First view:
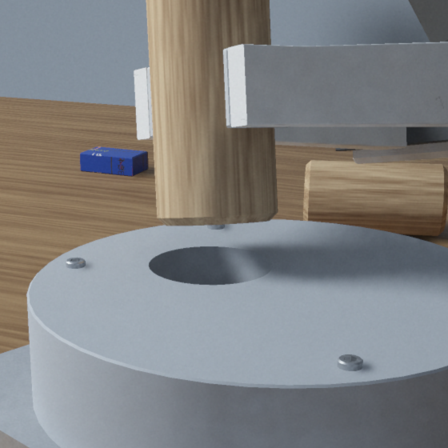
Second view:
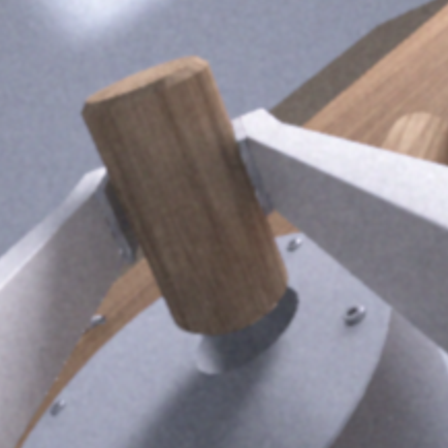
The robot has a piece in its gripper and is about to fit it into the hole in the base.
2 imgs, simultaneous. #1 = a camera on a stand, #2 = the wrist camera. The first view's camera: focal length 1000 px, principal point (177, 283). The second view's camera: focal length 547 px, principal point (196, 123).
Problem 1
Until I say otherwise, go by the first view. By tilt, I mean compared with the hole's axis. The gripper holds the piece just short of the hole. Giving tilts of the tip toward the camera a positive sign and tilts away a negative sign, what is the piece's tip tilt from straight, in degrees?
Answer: +14°
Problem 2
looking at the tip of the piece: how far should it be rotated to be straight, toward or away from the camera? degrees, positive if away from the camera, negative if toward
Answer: +14°
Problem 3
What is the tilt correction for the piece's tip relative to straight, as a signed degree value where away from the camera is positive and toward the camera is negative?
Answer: +14°
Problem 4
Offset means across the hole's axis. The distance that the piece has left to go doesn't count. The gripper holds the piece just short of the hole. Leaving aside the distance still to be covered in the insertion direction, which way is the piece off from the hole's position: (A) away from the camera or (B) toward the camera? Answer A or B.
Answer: A
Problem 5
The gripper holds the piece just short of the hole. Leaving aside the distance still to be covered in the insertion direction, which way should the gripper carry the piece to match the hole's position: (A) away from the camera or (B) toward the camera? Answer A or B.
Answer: B
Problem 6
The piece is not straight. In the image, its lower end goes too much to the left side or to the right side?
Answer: right
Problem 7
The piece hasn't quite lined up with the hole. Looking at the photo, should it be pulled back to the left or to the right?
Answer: It should be pulled back to the left.
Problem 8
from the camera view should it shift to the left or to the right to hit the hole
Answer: to the left
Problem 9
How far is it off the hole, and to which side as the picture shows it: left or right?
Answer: 1.7 mm to the right
